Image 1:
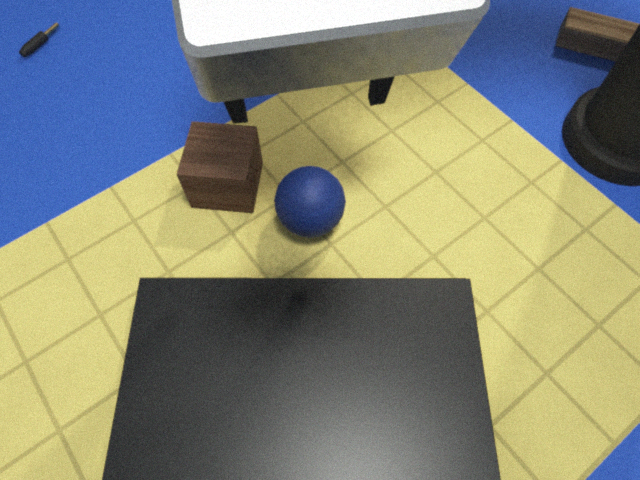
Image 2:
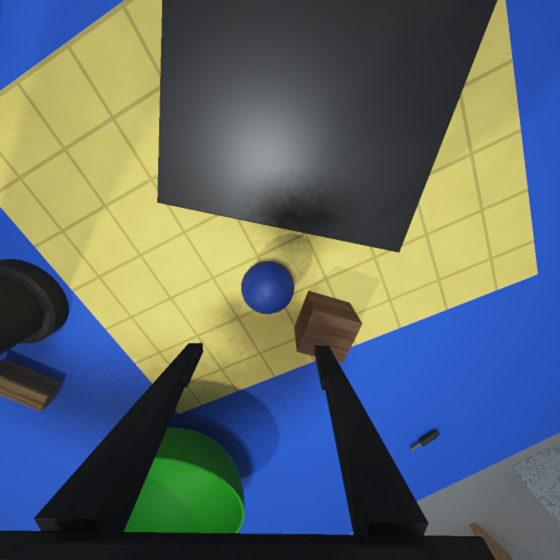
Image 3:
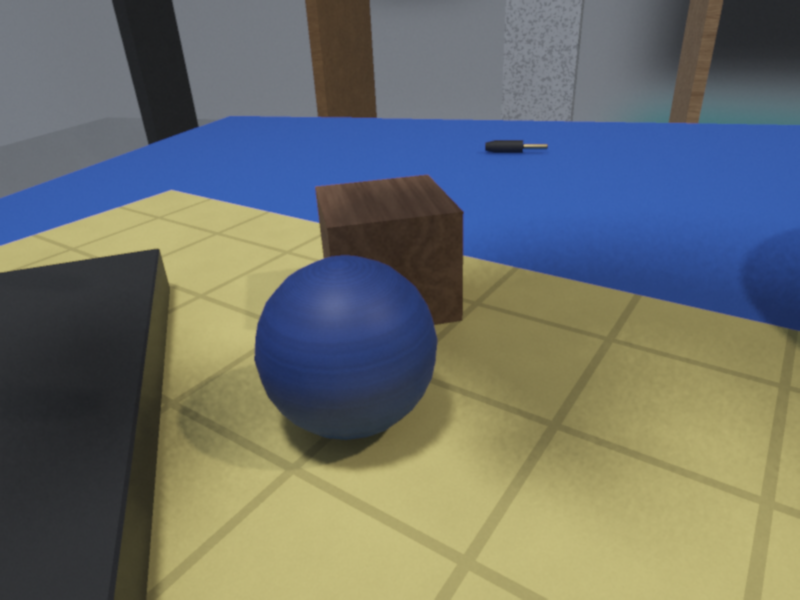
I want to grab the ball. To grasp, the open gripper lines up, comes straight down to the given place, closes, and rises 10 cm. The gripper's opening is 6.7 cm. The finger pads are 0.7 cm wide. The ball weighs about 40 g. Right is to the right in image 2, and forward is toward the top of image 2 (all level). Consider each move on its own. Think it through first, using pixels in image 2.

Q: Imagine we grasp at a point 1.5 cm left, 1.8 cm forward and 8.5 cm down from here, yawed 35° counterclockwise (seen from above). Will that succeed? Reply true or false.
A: Open fingertips: [219, 291] and [280, 252]
Their height above the table: 3.2 cm
Way in: clear.
The fingers overlap it by 0.9 cm from their tips.
They only catch its edge, so the first finger pushes it aside.
Answer: false

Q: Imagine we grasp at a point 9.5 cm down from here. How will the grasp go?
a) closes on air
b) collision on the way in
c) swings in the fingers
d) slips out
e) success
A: Open fingertips: [231, 286] and [301, 288]
Their height above the table: 2.2 cm
Way in: clear.
The fingers overlap it by 2.8 cm from their tips.
Width at the pads: 4.9 cm
Once gripped, the pads press on it head-on.
Weight: about 40 g
Center of mass: [267, 287], 0.1 cm horizontally from the middle of where it's gripped
The pads can hold that.
Answer: e

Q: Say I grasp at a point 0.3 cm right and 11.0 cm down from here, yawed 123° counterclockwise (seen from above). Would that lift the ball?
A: Open fingertips: [252, 254] and [287, 306]
Their height above the table: 0.7 cm
Way in: clear.
The fingers overlap it by 4.3 cm from their tips.
Width at the pads: 4.9 cm
Once gripped, the pads press on it head-on.
Weight: about 40 g
Center of mass: [267, 287], 0.2 cm horizontally from the middle of where it's gripped
The pads can hold that.
Answer: Yes

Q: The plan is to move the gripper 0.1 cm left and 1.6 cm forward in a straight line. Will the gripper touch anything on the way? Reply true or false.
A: Path of the gripper's tip: [259, 348] to [256, 324]
Height above the table: 11.7 cm to 11.7 cm
Nothing is in the way.
Answer: false

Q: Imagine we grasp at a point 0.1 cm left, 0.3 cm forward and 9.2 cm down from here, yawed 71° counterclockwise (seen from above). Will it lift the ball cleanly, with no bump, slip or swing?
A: Open fingertips: [254, 315] and [277, 253]
Their height above the table: 2.5 cm
Way in: clear.
The fingers overlap it by 2.6 cm from their tips.
Width at the pads: 4.9 cm
Once gripped, the pads press on it head-on.
Weight: about 40 g
Center of mass: [267, 287], 0.3 cm horizontally from the middle of where it's gripped
The pads can hold that.
Answer: Yes
